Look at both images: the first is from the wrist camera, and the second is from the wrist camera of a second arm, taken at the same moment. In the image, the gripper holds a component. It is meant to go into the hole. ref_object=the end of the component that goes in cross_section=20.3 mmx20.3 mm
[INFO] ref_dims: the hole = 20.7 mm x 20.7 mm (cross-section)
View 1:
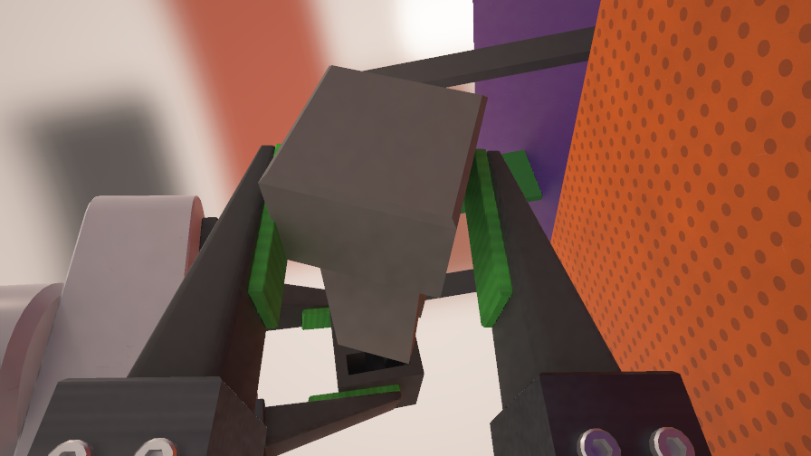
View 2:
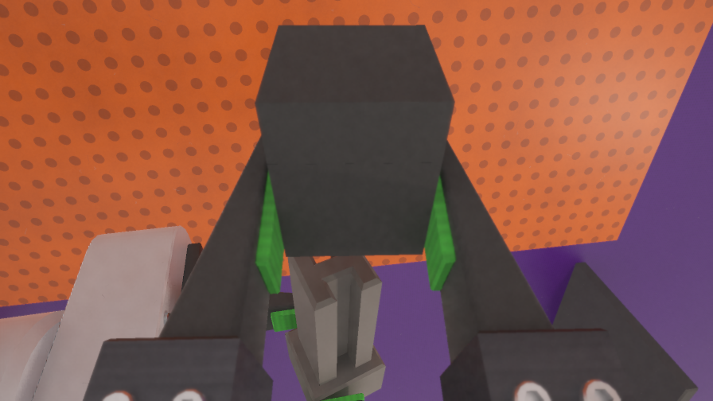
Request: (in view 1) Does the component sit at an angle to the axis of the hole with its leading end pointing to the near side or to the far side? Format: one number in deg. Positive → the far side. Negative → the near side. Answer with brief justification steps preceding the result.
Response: Leading end at (383, 322)
50 mm back along its center line: (383, 220)
If it were straight, that would be at (388, 213)
The difference has a component of 6.9 px to the near side
At about 3.97 px/mm, that's 6.9 / 3.97 = 1.7 mm
Its tail end leans asin(1.7 / 50) = 2° that way, so its leading end points to the far side
Final answer: 2

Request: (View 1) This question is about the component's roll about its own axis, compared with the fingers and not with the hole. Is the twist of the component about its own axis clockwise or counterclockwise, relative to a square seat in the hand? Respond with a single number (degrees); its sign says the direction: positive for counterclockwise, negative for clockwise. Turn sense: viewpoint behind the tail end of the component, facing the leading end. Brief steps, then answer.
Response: Across its leading end, its midline runs from (354, 314) to (413, 330)
Square in the fingers, that would run from (352, 322) to (414, 321)
So it's rolled about 16° clockwise
Final answer: -16

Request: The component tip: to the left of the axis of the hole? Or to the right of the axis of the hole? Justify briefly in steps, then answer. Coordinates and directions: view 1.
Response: Leading end at (383, 322), hole at (375, 340)
Gap along the axis ≈ 25.1 mm
Pushed straight in, it lands at (382, 354)
Its miss has a component of 7.5 px right
Scale that way ≈ 2.96 px/mm
Offset = 7.5 / 2.96 = 2.5 mm
Final answer: right

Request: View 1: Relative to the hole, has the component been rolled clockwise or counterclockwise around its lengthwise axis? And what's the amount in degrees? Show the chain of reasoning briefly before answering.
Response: Across its leading end, its midline runs from (354, 314) to (413, 330)
Matched to the hole, that would run from (352, 327) to (413, 317)
So it's rolled about 26° clockwise
Final answer: clockwise, 26°

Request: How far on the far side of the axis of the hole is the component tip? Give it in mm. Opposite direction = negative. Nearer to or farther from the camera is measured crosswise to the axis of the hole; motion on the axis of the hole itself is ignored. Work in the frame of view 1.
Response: -5.1

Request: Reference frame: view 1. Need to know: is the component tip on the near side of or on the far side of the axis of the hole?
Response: near side

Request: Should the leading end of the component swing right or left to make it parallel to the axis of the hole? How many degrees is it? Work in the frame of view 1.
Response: left, 1°

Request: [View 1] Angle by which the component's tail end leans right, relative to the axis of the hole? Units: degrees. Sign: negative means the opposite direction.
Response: -1
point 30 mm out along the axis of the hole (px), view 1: (375, 298)
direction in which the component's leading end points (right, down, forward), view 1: [-0.04, 0.57, 0.82]
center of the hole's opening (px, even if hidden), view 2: (353, 207)
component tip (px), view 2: (333, 265)
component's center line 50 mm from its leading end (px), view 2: (333, 347)
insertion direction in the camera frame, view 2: [0.01, -0.71, -0.71]
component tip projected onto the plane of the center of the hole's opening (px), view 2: (329, 203)

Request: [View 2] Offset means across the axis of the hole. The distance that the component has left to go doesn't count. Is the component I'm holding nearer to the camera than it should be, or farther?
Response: It's farther than it should be.

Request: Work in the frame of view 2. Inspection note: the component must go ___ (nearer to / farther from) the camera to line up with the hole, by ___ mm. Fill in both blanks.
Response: Nearer to, 1.7 mm
